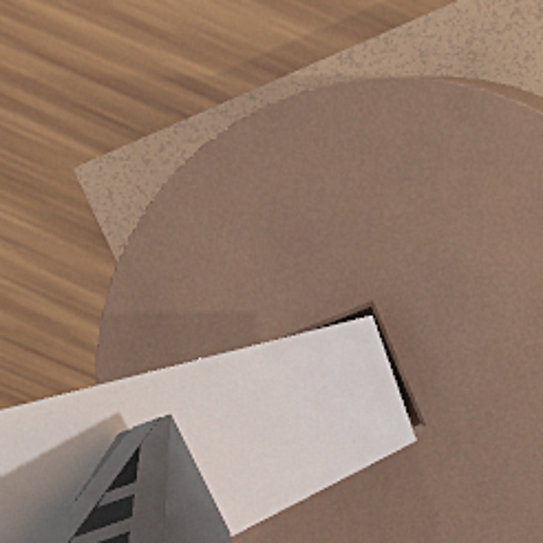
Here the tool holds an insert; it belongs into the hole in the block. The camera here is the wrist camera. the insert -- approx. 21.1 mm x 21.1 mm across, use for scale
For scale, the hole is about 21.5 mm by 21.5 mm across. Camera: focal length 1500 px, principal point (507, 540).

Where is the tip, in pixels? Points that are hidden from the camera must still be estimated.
(338, 397)
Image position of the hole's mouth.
(337, 389)
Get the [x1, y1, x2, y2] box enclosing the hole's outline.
[253, 307, 420, 469]
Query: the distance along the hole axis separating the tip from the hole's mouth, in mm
9
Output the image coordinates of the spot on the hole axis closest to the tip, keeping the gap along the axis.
(327, 401)
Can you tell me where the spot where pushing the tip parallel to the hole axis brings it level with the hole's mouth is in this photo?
(347, 386)
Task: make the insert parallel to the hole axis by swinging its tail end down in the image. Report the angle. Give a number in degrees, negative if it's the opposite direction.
3.3
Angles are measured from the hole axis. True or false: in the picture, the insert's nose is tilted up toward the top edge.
False
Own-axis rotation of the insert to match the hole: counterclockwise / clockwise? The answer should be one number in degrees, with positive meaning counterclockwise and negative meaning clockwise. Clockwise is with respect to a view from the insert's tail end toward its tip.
1.7
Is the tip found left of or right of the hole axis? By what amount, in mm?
2 mm right
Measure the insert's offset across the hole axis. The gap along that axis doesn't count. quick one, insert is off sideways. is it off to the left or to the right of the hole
to the right
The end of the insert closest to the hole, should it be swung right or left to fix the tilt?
It should be swung left.
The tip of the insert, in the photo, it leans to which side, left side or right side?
right
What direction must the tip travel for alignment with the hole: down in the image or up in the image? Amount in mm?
1 mm down
